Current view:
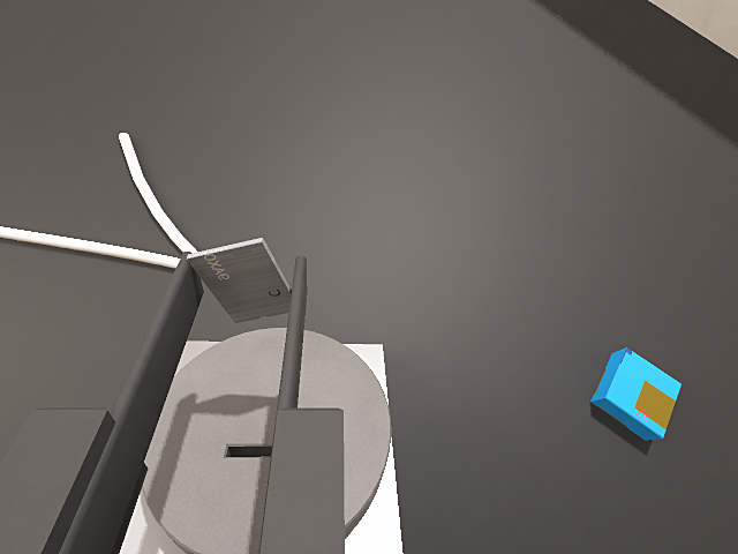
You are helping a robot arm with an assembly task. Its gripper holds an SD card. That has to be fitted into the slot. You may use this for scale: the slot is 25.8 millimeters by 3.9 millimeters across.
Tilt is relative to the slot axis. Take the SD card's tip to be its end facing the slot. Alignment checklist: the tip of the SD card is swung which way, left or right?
right
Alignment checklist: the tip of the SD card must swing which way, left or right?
left
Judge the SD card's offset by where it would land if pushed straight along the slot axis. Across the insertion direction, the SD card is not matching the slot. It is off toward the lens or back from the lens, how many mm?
Back from the lens, 27.8 mm.
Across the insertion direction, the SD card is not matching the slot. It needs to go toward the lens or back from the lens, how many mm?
Toward the lens, 27.8 mm.
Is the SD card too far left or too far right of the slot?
right
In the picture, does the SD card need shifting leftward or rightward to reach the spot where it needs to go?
It needs shifting leftward.
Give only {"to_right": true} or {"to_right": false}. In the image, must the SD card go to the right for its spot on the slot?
{"to_right": false}
